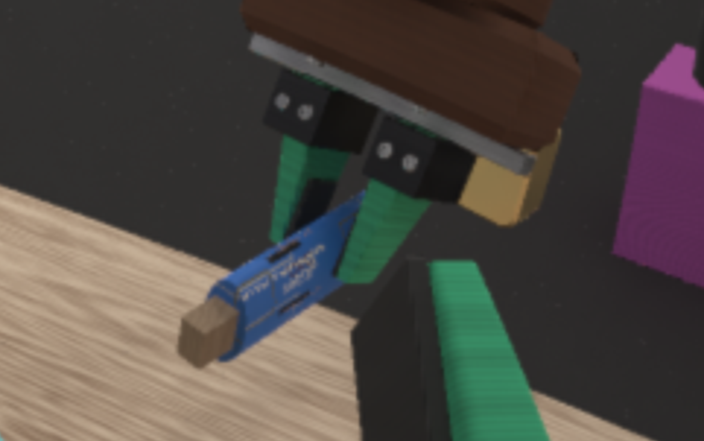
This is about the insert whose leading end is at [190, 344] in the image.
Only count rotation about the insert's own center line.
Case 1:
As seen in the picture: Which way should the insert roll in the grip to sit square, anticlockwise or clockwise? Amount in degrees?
Anticlockwise, 5°
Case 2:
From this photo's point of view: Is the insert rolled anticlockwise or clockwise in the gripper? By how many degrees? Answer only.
Clockwise, 5°
